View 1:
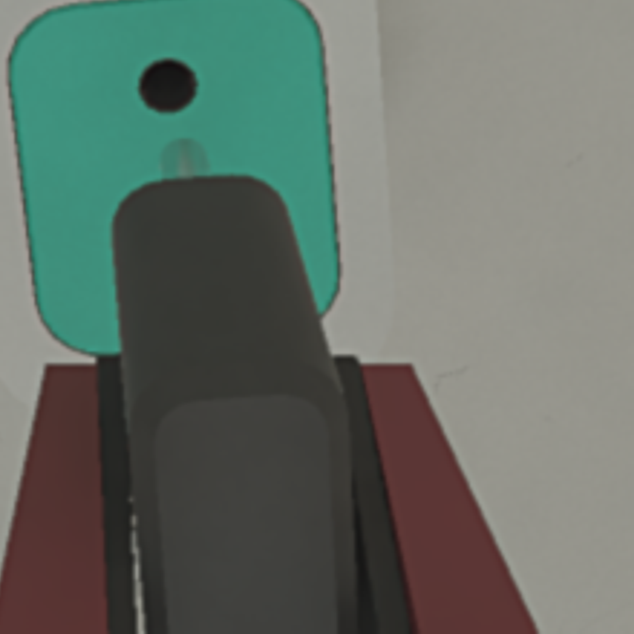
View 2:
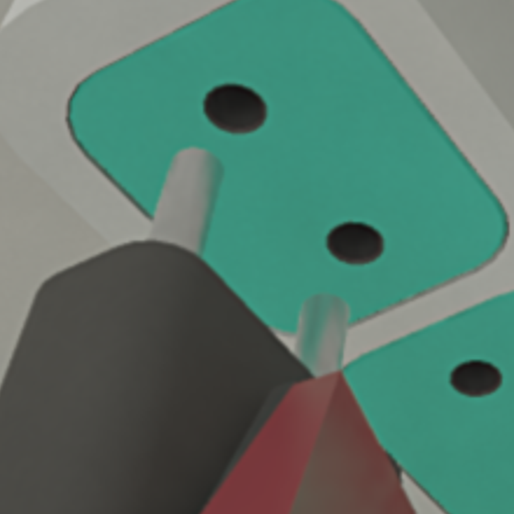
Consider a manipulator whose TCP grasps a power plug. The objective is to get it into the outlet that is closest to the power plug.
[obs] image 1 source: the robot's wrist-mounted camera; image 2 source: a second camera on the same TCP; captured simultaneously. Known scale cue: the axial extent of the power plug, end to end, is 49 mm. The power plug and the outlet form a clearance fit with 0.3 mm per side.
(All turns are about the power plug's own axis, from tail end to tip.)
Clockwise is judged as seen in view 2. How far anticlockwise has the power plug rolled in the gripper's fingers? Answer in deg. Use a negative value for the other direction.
5
